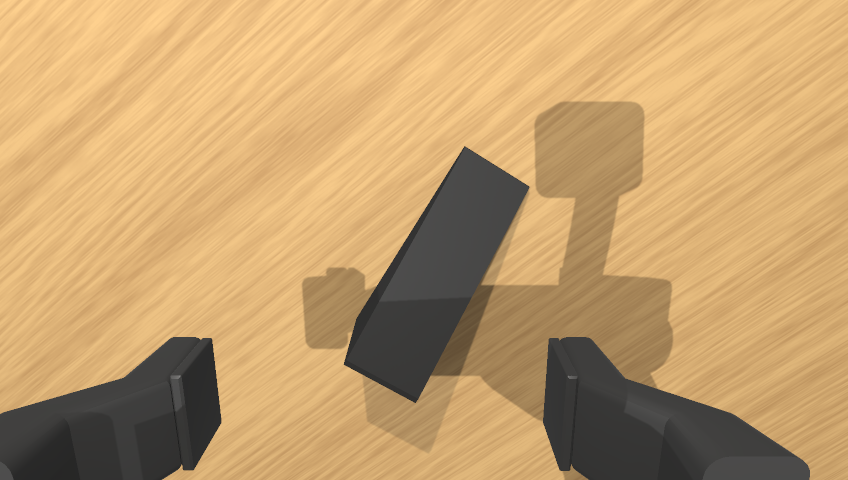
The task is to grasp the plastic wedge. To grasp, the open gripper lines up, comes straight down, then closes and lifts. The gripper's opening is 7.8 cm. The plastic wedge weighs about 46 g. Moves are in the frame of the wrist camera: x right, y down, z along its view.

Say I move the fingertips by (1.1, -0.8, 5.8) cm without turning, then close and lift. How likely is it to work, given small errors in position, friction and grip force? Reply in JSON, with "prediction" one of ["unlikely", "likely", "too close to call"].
{"prediction": "unlikely"}
